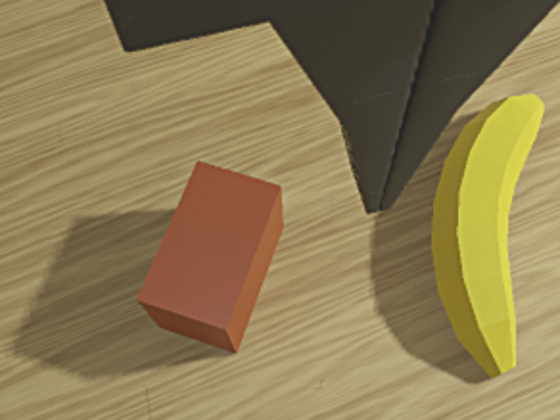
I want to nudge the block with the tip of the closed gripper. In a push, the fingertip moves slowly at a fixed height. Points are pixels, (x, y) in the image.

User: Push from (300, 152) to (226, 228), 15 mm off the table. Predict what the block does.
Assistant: It slides, and turns counterclockwise by about 15° (seen from above).
